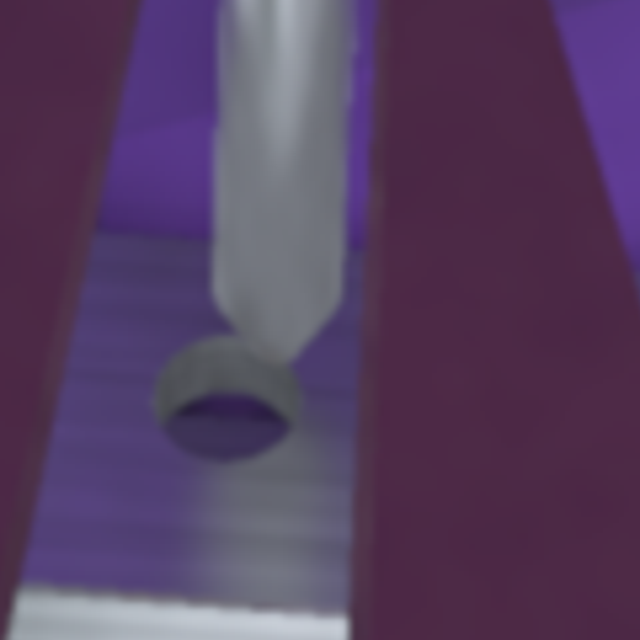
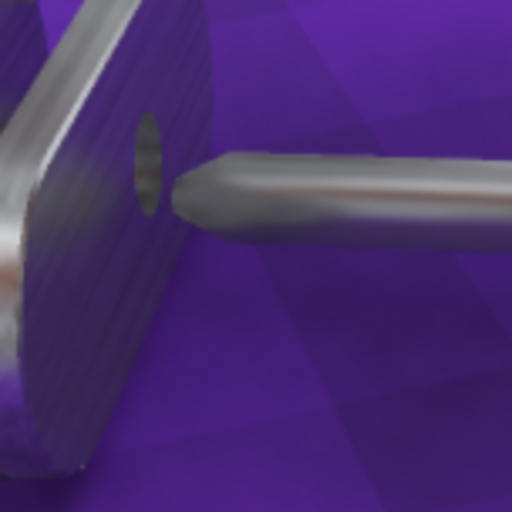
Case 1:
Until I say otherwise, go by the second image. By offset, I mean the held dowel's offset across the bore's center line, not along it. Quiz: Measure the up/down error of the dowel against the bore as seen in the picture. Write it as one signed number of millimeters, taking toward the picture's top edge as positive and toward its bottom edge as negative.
-3 mm
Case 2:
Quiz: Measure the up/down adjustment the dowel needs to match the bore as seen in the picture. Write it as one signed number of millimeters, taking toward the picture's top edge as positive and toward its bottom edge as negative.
+3 mm
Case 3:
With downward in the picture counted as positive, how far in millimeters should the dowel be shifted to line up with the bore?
-3 mm
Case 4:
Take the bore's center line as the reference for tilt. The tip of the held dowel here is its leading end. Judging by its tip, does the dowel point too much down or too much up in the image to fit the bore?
up
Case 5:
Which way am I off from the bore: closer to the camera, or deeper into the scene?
Closer to the camera.
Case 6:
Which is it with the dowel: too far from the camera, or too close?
Too close to the camera, 2 mm.
